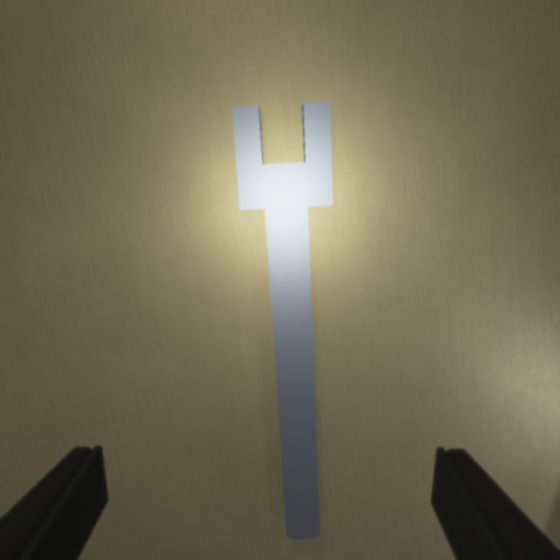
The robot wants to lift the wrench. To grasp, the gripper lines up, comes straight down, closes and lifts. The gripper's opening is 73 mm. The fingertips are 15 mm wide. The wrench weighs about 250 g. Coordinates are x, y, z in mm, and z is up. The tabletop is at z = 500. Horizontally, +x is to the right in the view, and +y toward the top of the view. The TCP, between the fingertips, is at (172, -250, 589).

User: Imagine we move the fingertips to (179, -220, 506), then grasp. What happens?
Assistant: It's held firmly, and lifts cleanly.

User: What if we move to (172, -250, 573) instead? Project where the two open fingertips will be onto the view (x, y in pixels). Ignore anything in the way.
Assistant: (131, 429) and (411, 431)

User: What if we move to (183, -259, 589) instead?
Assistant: (155, 505) and (474, 507)
